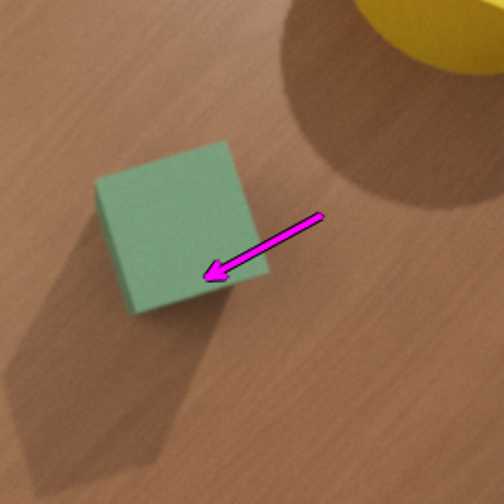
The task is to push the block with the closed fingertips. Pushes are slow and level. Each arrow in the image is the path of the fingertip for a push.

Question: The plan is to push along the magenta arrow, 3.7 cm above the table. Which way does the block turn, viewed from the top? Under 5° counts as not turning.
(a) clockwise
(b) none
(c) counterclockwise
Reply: a
